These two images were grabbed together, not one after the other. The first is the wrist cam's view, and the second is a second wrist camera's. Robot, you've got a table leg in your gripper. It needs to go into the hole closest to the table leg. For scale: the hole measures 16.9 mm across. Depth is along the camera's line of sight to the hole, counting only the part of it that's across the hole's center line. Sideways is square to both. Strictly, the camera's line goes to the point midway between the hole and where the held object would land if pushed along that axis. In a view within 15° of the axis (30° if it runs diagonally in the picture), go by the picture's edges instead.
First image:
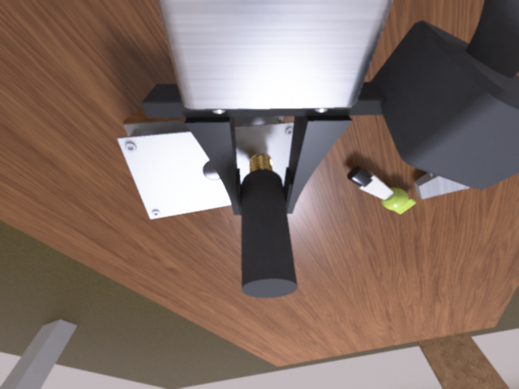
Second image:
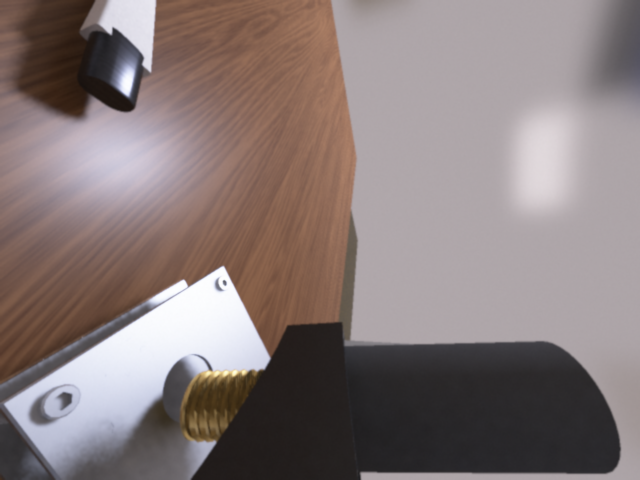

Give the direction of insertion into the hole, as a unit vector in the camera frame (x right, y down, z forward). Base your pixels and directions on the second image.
[-0.88, 0.31, 0.37]

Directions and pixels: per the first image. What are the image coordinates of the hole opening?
(261, 163)

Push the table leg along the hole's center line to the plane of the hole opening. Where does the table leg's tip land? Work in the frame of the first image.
(258, 159)

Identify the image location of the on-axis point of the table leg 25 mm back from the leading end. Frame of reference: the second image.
(291, 402)

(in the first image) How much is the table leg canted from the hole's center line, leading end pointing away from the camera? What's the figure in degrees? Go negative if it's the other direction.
-0.1

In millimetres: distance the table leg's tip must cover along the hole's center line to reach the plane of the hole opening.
5.2 mm

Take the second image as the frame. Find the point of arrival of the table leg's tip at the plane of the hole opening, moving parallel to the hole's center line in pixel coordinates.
(184, 405)

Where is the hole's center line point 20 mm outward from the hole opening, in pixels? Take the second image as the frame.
(246, 377)

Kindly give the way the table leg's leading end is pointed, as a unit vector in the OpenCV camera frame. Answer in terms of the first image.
[-0.03, -0.74, 0.67]

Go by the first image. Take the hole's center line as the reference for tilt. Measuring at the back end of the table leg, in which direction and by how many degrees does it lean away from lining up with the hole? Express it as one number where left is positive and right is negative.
+18.2°

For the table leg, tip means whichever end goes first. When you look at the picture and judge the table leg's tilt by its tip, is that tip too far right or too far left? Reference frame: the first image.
The tip is too far right.

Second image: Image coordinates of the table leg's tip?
(198, 403)

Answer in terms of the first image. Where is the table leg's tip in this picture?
(260, 162)

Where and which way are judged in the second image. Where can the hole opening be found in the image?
(191, 386)

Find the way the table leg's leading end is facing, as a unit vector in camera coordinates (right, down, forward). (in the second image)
[-0.98, 0.10, 0.15]

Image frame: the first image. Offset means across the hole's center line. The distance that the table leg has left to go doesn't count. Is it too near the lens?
Yes

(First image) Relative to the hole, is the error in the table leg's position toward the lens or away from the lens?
Toward the lens

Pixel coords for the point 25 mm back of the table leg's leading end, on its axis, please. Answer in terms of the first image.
(262, 188)

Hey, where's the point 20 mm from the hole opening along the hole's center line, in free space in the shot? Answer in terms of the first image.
(270, 178)
